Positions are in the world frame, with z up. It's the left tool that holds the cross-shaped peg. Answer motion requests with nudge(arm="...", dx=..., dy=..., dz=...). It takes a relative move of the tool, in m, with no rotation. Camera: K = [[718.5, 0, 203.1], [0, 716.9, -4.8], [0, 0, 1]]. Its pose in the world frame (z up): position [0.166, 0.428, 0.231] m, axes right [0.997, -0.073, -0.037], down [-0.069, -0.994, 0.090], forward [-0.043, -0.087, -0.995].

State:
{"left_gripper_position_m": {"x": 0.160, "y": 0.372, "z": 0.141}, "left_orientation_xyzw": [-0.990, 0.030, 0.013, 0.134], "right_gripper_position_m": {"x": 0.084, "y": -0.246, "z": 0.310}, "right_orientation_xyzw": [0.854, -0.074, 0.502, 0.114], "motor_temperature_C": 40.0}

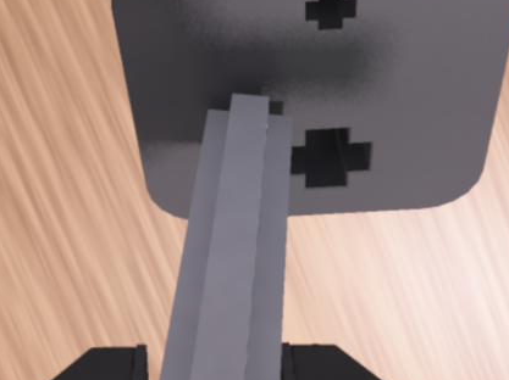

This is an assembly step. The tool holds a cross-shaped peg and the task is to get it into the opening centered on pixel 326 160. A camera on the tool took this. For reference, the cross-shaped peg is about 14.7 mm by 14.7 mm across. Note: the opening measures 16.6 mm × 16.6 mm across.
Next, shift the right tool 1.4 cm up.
nudge(arm="right", dx=0.000, dy=0.000, dz=0.014)
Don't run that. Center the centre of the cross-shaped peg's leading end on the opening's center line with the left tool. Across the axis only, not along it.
nudge(arm="left", dx=0.014, dy=-0.012, dz=-0.007)
